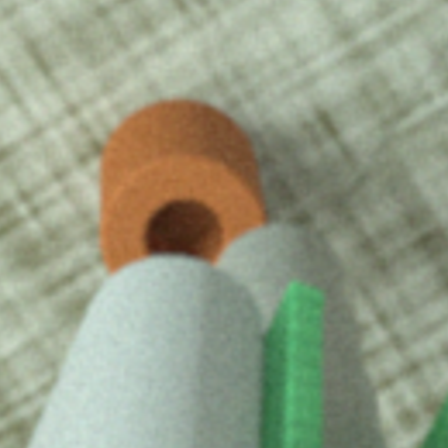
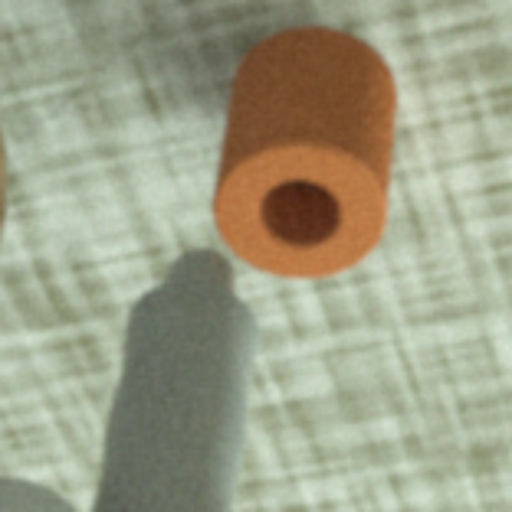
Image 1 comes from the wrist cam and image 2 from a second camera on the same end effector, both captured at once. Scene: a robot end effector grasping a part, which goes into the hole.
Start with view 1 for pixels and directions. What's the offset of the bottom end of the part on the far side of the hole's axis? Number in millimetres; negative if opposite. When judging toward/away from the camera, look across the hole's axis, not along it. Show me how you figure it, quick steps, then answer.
View 1: tip at (272, 253), hole at (185, 237)
View 2: tip at (203, 270), hole at (298, 214)
Let g be the gap along the axis, d the offset away from view 1's camera, and s the offset to the right in view 1
s ≈ 7.0 mm
In view 1 it looks 2.0 mm out along the axis: 0.35 g + 0.94 d - 0.05 s = 2.0
In view 2 it looks 5.3 mm out along the axis: 0.61 g - 0.79 d - 0.01 s = 5.3
Solving: g = 8.1 mm, d = -0.5 mm
Answer: -0.5
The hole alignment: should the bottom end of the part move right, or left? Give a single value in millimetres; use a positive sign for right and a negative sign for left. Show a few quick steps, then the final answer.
Tip at (272, 253), hole at (185, 237)
Gap along the axis ≈ 8.1 mm
Pushed straight in, it lands at (265, 220)
Its miss has a component of 82.6 px right
Scale that way ≈ 11.76 px/mm
Offset = 82.6 / 11.76 = 7.0 mm
Answer: -7.0
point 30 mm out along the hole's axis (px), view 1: (199, 377)
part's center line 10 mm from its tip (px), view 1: (280, 298)
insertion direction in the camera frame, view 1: [-0.06, -0.36, 0.93]
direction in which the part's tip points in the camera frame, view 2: [0.15, -0.71, 0.69]
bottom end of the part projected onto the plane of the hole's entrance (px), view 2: (213, 209)
